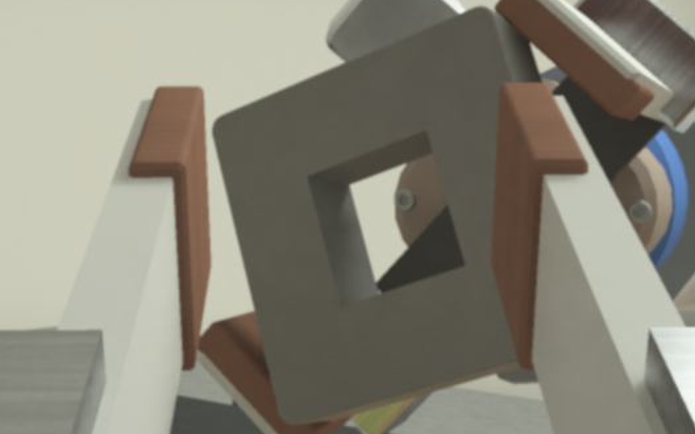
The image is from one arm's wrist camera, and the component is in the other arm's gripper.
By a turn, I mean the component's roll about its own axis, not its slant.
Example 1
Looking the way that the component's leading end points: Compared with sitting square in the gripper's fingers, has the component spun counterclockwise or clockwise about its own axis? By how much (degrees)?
Counterclockwise, 28°
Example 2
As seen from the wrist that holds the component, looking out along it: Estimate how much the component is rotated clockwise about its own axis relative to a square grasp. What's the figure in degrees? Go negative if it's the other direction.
-28
